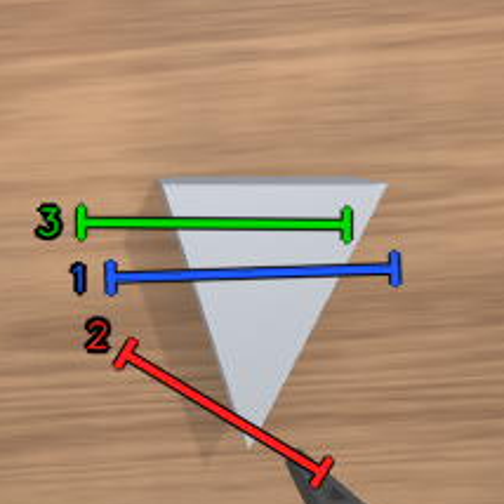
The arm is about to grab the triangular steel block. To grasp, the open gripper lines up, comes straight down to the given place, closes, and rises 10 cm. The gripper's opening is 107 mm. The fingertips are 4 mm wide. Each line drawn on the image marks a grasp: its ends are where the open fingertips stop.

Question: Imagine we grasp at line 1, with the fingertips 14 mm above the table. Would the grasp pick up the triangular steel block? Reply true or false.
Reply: true
